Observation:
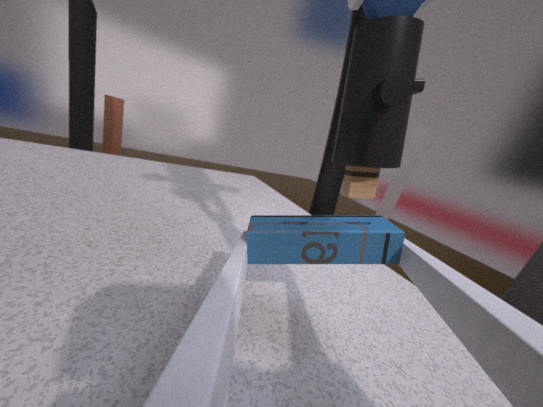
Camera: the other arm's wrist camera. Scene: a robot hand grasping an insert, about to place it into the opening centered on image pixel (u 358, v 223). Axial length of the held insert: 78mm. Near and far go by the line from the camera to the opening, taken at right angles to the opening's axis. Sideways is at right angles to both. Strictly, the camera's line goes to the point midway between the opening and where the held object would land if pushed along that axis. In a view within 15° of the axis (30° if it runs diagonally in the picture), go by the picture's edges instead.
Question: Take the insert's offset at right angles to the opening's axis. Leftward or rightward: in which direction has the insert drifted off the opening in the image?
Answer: Leftward

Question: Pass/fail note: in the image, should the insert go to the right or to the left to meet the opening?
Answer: To the right

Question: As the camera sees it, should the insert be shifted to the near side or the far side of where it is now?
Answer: the far side

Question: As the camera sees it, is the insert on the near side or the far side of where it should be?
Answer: the near side

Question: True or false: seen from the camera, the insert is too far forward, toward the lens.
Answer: True

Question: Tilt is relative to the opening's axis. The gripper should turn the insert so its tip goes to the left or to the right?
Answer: So the tip goes to the right.

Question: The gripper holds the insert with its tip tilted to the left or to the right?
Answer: The tip is tilted to the left.

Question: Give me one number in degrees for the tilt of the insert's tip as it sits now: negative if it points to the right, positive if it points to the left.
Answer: +3°
